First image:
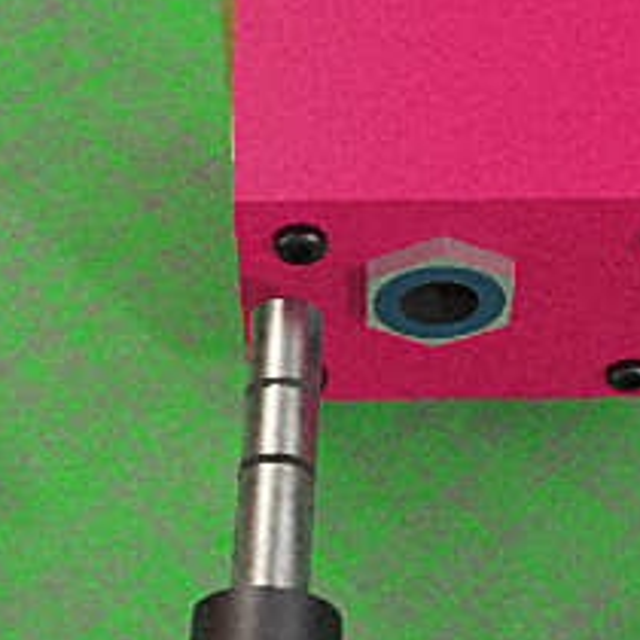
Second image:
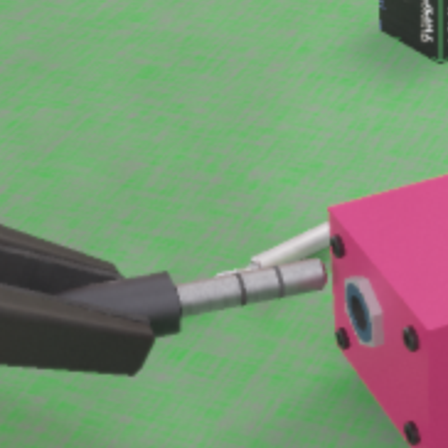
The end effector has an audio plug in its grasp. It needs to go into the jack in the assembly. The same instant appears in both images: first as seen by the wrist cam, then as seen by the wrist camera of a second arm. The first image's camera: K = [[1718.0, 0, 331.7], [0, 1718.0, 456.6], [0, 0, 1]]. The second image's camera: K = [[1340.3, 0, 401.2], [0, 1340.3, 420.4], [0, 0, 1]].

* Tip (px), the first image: x=288, y=311
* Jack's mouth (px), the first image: x=439, y=303
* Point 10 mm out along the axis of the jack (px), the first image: x=443, y=402
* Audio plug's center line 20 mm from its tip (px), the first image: x=274, y=509
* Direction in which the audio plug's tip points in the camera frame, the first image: [0.04, -0.85, 0.53]
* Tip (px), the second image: x=323, y=273
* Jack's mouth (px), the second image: x=358, y=313
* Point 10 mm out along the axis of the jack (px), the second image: x=309, y=328
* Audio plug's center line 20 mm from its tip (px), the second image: x=223, y=292
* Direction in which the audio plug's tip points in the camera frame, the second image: [0.92, -0.22, 0.33]
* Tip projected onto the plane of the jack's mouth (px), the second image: x=329, y=271
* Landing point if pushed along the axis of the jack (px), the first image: x=288, y=297

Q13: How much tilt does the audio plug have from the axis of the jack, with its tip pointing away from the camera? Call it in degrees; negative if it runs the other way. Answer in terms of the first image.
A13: 4

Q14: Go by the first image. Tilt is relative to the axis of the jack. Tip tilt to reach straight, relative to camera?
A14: 4° toward the camera.

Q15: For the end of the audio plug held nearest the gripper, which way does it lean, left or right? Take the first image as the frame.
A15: left

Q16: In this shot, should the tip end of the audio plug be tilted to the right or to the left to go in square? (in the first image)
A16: It should be tilted to the left.

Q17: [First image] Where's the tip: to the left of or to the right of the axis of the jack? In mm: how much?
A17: 13 mm left

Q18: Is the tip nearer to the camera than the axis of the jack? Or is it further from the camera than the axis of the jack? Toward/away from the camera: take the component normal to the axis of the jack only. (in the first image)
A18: Nearer

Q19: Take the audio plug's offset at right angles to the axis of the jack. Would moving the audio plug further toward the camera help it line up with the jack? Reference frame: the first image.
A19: No
